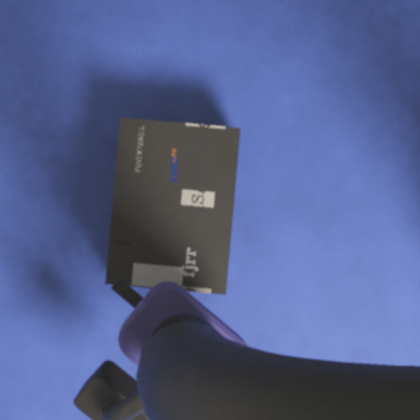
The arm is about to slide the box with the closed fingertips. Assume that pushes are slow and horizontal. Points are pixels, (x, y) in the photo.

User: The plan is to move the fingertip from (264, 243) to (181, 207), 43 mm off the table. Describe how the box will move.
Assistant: It slides along with almost no turn.

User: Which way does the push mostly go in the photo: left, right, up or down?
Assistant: left
